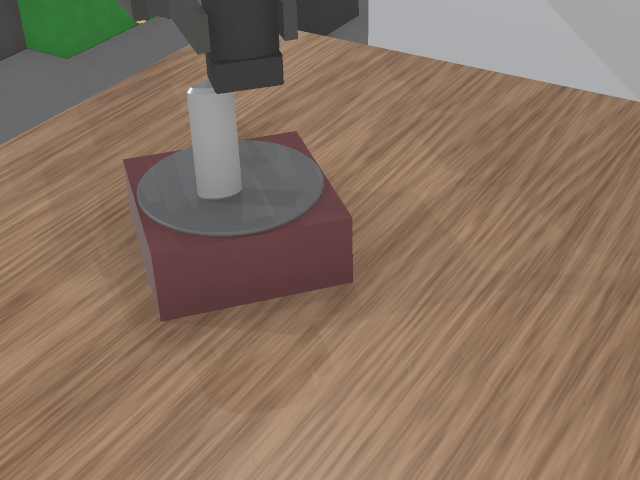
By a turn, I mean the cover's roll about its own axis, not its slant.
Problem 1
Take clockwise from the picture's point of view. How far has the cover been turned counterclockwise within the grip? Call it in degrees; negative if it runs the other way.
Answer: -2.9
